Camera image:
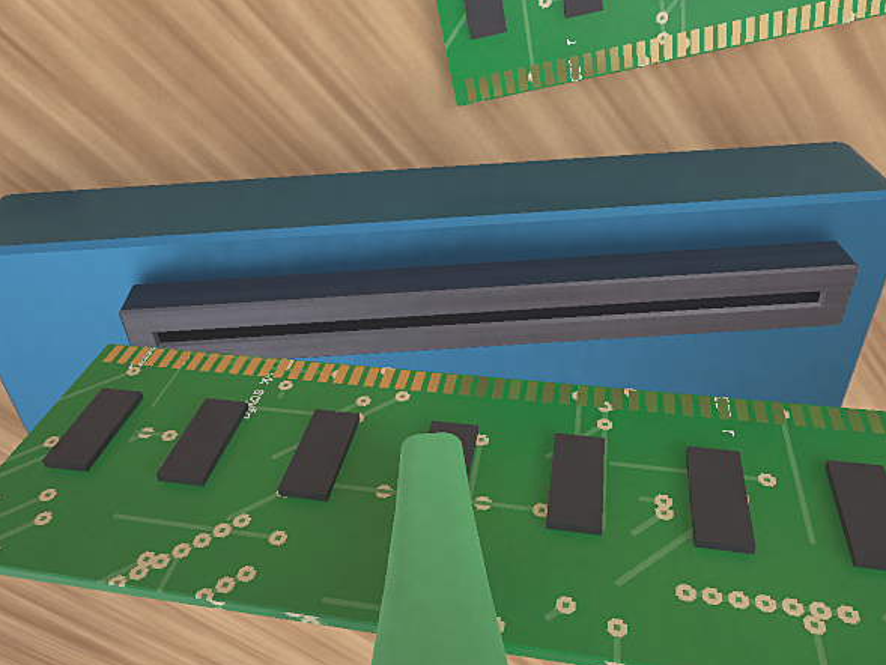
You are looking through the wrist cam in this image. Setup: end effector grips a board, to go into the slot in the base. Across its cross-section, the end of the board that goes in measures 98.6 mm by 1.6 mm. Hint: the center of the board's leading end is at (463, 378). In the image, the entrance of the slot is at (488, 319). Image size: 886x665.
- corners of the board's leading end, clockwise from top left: (126, 344), (869, 408), (865, 419), (129, 353)
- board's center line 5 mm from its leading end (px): (456, 404)
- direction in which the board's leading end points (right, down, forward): [0.20, -0.57, 0.80]
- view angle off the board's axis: 41°
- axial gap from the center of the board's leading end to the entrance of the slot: 19 mm
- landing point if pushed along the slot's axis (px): (455, 293)
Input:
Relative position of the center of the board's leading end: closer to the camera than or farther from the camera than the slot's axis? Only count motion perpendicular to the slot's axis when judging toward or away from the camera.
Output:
closer
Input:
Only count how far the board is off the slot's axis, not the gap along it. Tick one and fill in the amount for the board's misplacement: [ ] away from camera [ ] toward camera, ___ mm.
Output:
Toward camera, 5 mm
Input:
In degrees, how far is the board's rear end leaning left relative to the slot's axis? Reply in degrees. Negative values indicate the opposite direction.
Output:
13
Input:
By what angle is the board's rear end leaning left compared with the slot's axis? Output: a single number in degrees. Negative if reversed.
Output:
13
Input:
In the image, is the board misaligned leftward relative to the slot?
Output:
Yes
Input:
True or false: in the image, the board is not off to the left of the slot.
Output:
False
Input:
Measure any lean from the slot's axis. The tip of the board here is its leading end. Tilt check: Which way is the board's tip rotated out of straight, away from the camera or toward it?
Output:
The tip is rotated 3° away from the camera.
